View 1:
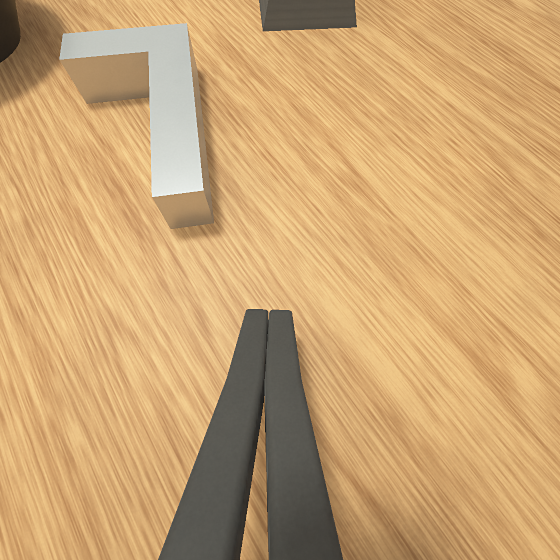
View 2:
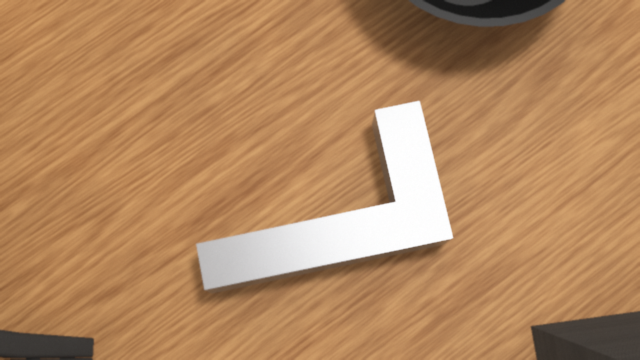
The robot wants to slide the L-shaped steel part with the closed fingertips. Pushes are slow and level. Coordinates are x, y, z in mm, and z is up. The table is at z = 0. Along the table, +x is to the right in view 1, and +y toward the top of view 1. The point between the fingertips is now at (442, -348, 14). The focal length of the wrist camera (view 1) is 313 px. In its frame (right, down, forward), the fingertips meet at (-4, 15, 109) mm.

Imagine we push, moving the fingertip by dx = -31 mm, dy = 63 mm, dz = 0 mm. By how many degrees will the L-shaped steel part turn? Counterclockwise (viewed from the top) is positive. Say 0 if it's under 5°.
0

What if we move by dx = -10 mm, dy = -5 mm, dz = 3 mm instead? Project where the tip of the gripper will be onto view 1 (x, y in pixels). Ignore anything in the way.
(237, 336)

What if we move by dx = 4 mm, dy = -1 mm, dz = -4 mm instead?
(279, 328)
